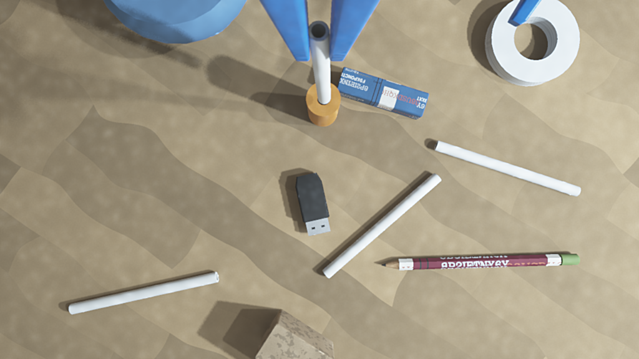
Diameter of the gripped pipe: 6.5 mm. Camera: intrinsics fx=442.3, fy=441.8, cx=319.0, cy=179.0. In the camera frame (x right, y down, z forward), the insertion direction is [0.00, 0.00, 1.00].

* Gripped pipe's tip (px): (324, 97)
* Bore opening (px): (323, 98)
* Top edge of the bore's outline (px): (323, 92)
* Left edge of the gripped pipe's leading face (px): (317, 97)
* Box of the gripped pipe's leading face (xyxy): [317, 91, 330, 104]
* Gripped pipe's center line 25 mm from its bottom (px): (323, 86)
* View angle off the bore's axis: 10°
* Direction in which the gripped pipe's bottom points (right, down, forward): [0.03, 0.03, 1.00]
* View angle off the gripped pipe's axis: 12°
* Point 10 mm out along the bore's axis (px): (323, 95)
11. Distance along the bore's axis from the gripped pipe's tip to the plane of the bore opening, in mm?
Unclear from nearly end-on: probably 0 to 21 mm. A side view would settle it.
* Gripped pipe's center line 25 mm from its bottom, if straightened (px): (324, 87)
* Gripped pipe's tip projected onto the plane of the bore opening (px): (323, 101)
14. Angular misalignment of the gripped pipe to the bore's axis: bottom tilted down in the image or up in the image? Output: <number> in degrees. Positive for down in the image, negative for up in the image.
2
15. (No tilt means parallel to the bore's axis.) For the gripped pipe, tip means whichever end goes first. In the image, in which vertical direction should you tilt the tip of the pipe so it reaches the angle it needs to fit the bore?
Up
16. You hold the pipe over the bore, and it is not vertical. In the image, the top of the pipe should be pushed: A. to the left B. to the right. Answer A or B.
B
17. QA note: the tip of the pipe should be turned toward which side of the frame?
Left
